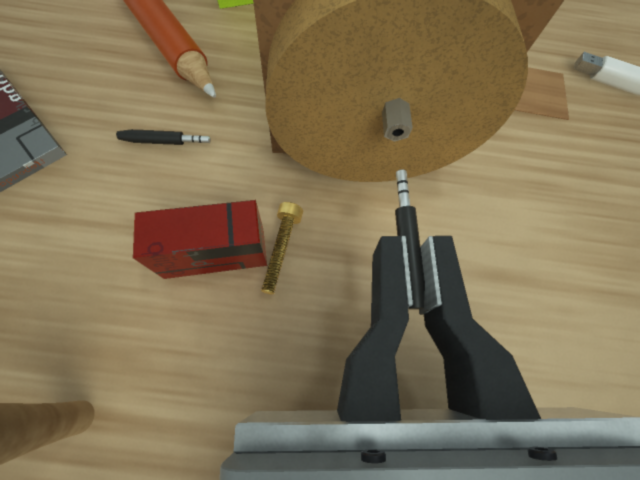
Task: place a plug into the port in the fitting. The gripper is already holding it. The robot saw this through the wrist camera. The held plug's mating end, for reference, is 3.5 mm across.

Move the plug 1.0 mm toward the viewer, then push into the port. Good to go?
No. That move goes the wrong way. Swing the plug's rear end 2° toward the viewer, pivoting on its leading end. Move the plug 1.0 mm away from the viewer. Then guide it straight in.
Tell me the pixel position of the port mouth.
(398, 132)
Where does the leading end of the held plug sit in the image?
(400, 171)
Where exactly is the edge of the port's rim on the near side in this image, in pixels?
(397, 128)
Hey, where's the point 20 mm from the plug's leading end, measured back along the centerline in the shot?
(407, 227)
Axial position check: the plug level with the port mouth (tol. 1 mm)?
no
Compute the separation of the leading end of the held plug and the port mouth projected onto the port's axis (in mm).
16.4
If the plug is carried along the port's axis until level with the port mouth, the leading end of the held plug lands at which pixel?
(396, 130)
